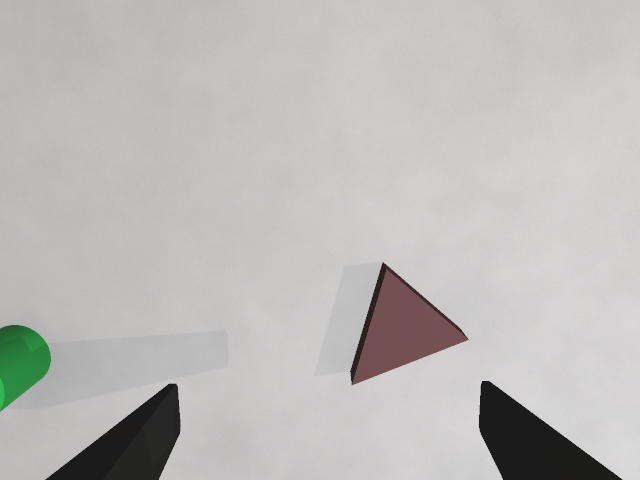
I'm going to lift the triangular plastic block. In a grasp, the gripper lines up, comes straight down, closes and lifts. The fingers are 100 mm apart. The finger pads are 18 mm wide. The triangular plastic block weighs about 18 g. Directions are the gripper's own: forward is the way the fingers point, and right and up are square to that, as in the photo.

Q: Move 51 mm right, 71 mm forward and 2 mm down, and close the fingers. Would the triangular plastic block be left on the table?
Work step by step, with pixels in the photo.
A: Open fingertips: (330, 330) and (539, 328)
Their height above the table: 6 mm
Way in: clear.
The fingers overlap it by 8 mm from their tips.
Width at the pads: 47 mm
Once gripped, the pads press on it head-on.
Weight: about 18 g
Center of mass: (399, 326), 7 mm horizontally from the middle of where it's gripped
The pads can hold that.
Answer: No
